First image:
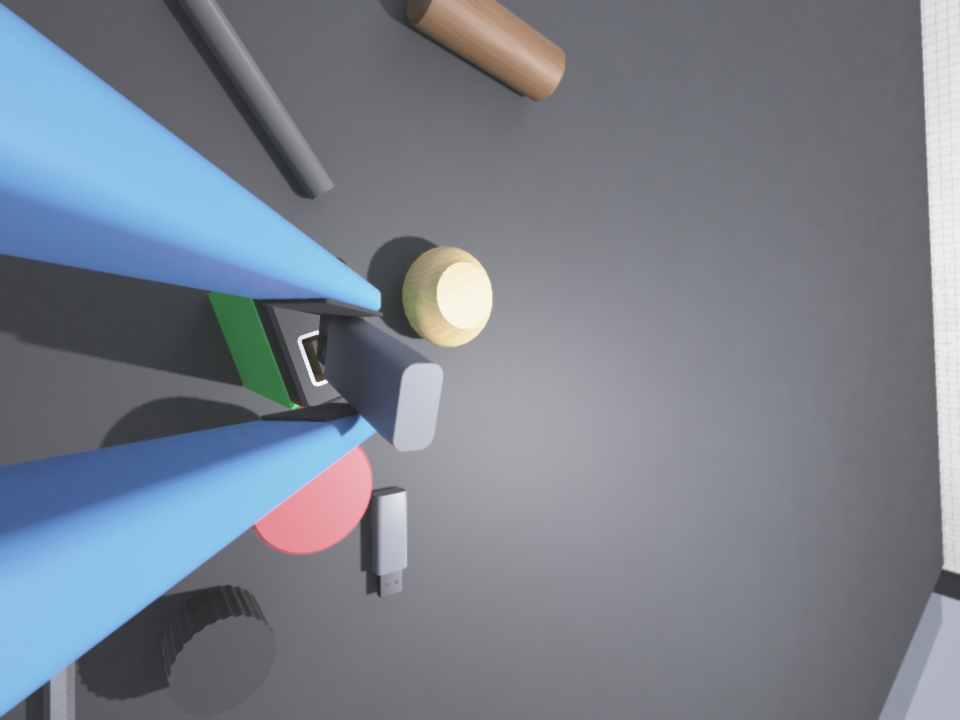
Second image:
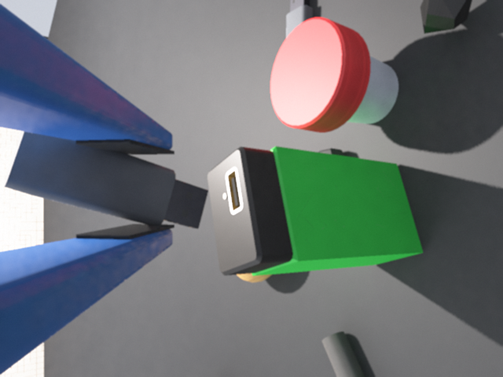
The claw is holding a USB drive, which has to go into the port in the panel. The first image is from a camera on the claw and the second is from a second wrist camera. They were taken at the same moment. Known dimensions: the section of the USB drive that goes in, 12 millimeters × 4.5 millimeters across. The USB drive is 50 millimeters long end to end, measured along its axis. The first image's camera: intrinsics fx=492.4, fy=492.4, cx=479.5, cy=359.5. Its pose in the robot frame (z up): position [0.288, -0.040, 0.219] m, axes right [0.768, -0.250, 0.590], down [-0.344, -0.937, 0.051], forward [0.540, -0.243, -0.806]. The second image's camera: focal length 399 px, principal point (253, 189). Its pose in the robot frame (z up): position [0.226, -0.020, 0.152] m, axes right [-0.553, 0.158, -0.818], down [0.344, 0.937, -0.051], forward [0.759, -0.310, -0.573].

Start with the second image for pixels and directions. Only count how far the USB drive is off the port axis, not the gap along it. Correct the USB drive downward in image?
No
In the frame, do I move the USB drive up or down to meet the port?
up
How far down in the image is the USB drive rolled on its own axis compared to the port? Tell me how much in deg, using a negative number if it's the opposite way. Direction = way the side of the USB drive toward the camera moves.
20
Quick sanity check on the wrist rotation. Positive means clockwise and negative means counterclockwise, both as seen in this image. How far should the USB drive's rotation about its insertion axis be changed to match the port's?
-20°
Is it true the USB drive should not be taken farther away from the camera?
No
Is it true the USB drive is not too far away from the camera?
Yes
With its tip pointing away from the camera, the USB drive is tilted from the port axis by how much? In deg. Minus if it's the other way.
1
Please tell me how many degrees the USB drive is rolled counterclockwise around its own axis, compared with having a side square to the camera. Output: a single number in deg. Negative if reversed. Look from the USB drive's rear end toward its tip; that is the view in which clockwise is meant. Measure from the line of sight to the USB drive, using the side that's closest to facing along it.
6
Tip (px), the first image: (326, 336)
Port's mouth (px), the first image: (317, 358)
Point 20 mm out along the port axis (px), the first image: (344, 362)
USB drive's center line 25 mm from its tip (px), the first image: (363, 365)
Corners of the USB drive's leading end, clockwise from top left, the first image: (320, 312), (338, 313), (333, 359), (315, 359)
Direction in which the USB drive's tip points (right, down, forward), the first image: [-0.56, -0.28, 0.78]
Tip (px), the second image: (200, 209)
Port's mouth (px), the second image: (234, 190)
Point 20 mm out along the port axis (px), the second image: (176, 187)
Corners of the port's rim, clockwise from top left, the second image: (227, 175), (235, 169), (241, 206), (232, 211)
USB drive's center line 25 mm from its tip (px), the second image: (120, 185)
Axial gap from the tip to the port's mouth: 12.9 mm
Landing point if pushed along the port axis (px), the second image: (236, 210)
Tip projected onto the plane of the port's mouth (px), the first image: (310, 335)
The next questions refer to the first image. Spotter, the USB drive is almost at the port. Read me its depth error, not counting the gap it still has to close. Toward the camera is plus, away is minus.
+2.4 mm
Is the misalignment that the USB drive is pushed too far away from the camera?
No
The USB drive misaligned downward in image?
No
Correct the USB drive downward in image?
Yes
